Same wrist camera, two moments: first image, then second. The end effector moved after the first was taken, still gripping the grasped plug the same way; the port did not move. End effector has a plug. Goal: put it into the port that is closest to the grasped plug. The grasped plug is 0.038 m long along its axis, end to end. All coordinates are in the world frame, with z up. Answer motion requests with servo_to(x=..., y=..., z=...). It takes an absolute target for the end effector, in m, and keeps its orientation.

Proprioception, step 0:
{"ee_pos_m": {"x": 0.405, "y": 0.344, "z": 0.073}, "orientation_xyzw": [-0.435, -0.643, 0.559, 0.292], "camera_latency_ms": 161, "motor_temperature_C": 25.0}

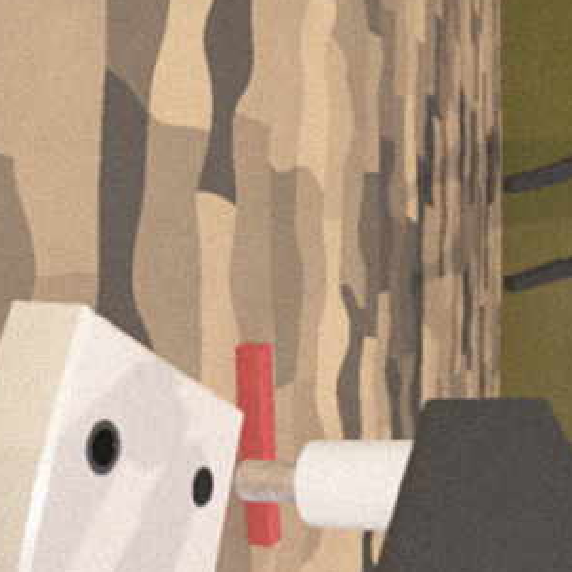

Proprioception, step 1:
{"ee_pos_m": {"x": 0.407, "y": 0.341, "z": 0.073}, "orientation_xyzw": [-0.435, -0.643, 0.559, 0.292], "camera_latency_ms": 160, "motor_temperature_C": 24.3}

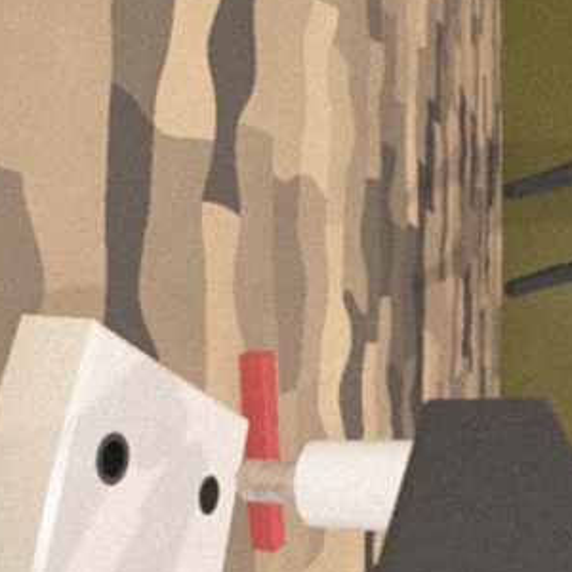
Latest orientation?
[-0.435, -0.643, 0.559, 0.292]

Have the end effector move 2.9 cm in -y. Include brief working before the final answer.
Now at {"x": 0.407, "y": 0.341, "z": 0.073}
Move by {"x": 0.000, "y": -0.029, "z": 0.000}
x: 0.407 + 0.000 = 0.407
y: 0.341 - 0.029 = 0.312
z: 0.073 + 0.000 = 0.073
Answer: servo_to(x=0.407, y=0.312, z=0.073)

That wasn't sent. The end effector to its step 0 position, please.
servo_to(x=0.405, y=0.344, z=0.073)
